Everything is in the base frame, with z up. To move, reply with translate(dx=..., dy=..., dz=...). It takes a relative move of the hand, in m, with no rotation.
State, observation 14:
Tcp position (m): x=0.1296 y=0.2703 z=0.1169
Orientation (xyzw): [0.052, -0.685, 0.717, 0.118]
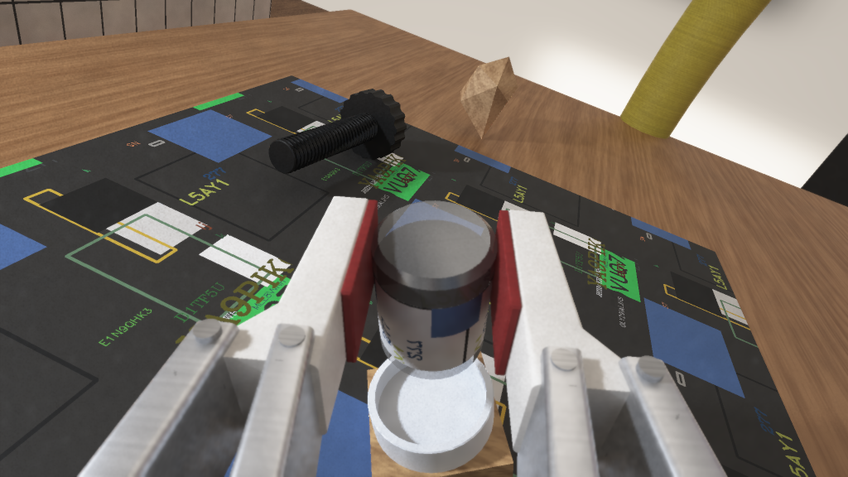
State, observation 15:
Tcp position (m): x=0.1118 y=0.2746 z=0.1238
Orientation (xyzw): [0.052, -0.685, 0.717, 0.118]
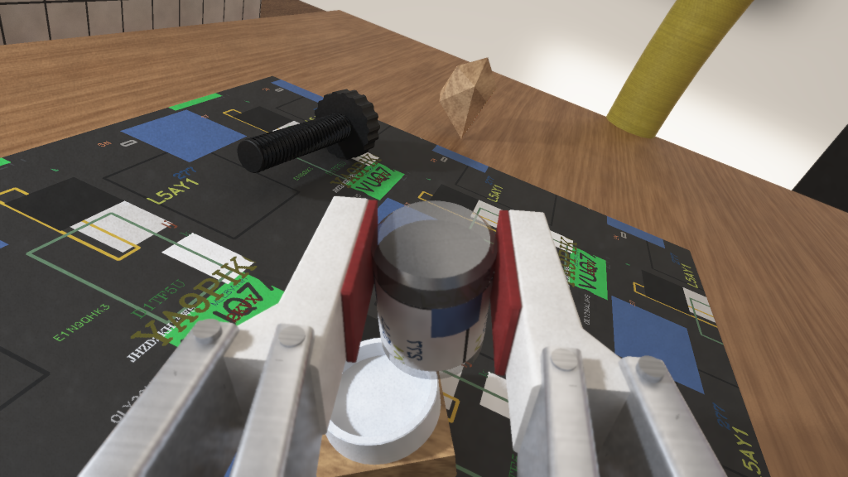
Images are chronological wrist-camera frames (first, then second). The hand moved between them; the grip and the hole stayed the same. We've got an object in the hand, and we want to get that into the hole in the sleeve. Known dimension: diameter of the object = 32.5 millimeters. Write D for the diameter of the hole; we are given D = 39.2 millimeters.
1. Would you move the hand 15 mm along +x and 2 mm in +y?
translate(dx=0.0150, dy=0.0020, dz=0.0000)
